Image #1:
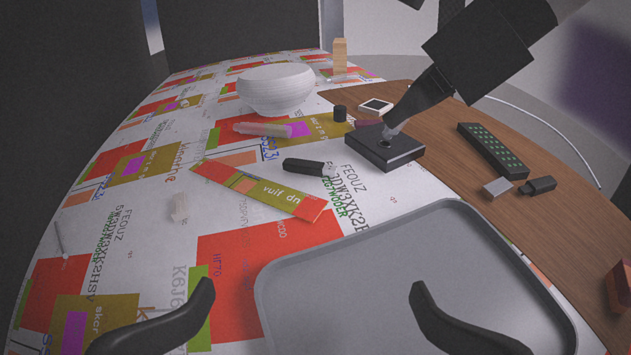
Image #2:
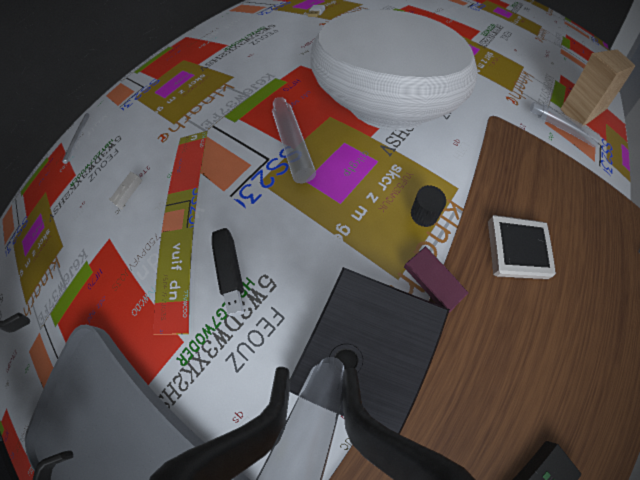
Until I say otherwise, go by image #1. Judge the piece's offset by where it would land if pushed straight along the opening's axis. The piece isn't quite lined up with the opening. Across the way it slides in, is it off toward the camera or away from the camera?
toward
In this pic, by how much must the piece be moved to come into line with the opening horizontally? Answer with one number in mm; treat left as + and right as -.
+1 mm
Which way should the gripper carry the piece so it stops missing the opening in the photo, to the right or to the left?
It should carry it to the left.
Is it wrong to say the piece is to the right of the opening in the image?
No
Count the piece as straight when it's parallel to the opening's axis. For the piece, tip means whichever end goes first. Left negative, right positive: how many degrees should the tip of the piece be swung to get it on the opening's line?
23.2°
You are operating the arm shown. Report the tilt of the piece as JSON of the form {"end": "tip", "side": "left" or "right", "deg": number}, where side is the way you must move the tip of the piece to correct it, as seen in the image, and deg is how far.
{"end": "tip", "side": "right", "deg": 23.2}
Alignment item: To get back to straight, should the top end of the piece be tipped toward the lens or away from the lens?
The top end should be tipped 15.7° away from the lens.
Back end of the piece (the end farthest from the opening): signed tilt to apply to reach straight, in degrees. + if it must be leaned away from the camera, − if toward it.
15.7°
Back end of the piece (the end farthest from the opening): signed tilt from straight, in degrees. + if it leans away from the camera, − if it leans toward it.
-15.7°
